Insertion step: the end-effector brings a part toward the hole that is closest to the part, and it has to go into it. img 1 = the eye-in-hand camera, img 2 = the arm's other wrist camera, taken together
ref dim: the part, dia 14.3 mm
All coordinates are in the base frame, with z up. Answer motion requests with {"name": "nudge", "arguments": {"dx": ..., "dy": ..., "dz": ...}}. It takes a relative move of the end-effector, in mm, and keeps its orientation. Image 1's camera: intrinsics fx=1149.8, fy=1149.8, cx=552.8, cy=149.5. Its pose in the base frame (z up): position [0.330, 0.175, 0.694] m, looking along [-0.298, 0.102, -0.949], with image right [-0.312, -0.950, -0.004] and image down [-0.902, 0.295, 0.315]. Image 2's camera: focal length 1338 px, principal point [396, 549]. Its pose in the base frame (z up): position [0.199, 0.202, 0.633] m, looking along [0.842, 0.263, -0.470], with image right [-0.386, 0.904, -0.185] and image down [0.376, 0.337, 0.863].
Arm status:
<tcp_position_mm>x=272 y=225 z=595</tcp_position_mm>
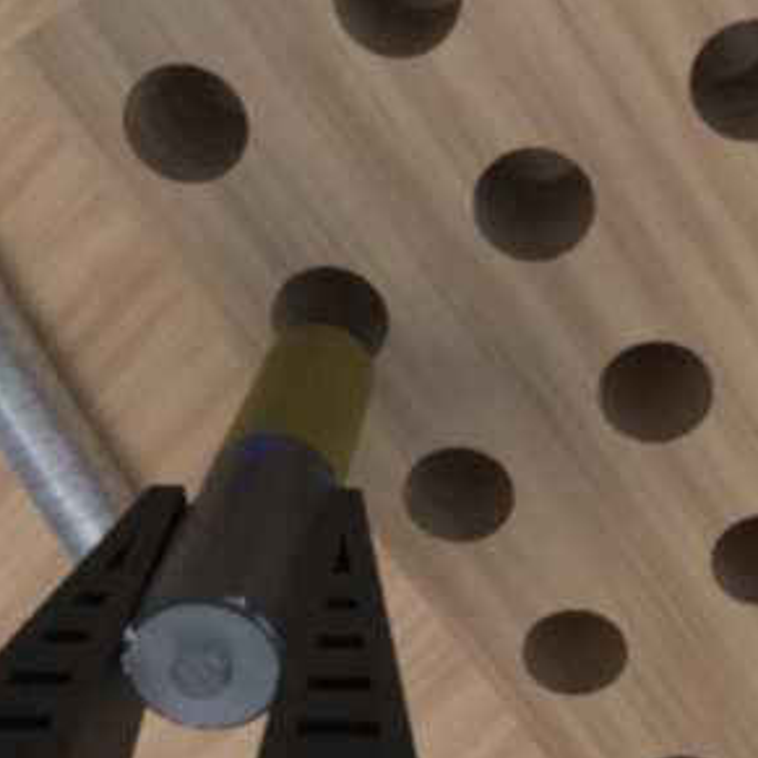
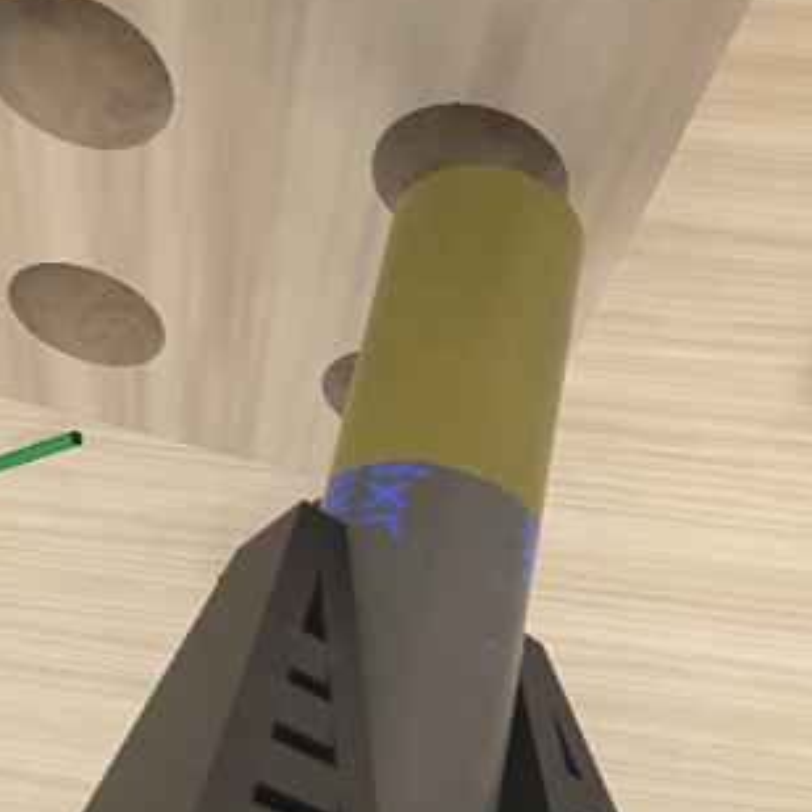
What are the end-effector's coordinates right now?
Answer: x=272 y=225 z=595
